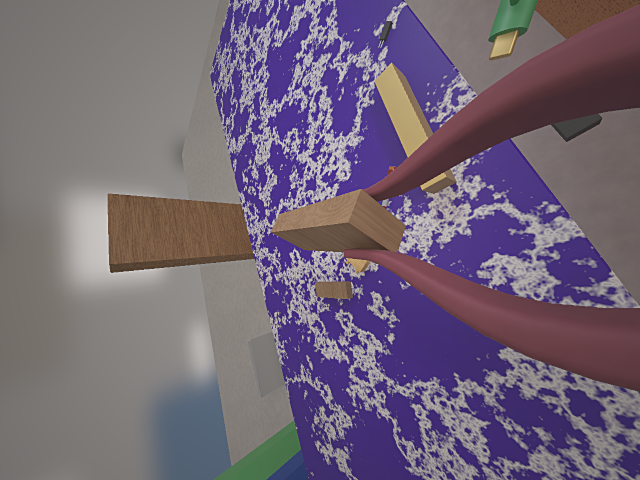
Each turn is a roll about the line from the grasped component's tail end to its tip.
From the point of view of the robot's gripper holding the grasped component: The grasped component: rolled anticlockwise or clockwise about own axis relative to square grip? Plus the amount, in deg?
26° clockwise
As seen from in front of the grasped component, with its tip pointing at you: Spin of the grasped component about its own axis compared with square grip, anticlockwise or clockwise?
Anticlockwise
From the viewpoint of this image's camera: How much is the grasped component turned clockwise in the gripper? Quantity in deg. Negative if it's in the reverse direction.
26
